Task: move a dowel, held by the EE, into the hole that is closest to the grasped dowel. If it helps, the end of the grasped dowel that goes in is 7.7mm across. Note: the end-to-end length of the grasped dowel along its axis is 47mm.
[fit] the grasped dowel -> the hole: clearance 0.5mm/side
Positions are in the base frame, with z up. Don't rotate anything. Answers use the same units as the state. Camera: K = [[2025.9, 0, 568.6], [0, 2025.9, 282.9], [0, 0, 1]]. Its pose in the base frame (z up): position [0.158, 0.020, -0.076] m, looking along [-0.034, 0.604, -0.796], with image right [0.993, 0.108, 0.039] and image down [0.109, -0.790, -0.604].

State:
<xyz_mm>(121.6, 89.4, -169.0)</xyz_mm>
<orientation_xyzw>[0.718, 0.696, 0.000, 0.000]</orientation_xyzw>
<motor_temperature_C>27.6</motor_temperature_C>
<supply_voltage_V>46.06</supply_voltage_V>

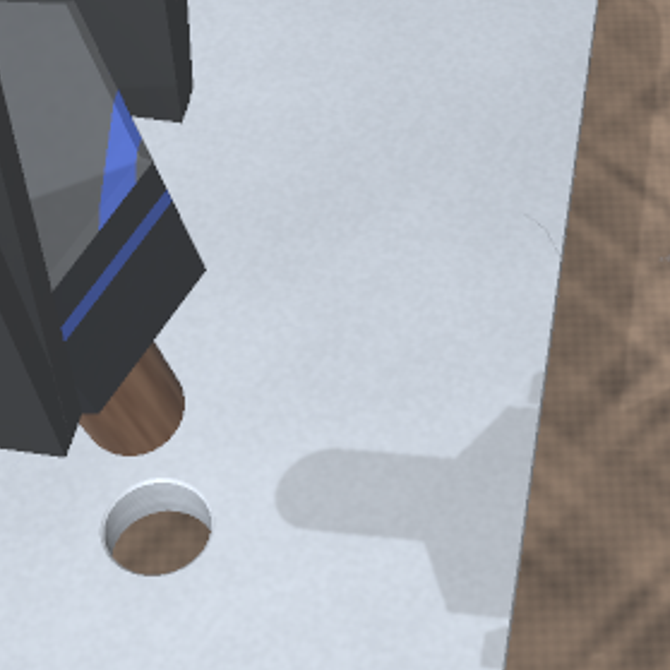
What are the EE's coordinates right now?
(121.6, 89.4, -169.0)
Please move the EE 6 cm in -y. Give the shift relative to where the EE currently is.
(0.0, -60.0, 0.0)
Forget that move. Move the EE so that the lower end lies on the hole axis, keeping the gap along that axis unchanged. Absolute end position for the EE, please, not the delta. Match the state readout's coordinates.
(120.8, 90.3, -169.0)
